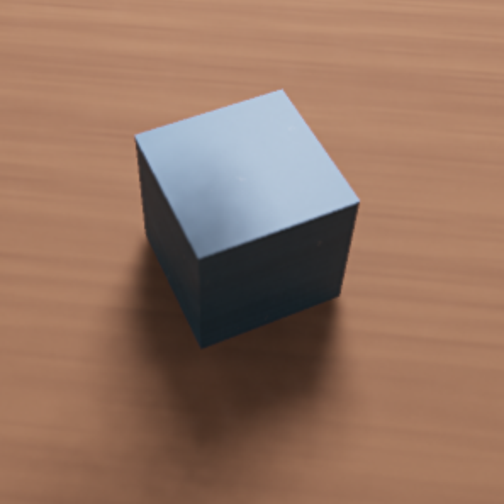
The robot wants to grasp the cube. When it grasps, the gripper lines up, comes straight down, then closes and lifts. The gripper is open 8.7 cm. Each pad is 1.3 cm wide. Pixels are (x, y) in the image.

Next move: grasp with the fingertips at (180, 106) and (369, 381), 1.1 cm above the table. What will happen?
It's held firmly, and lifts cleanly.
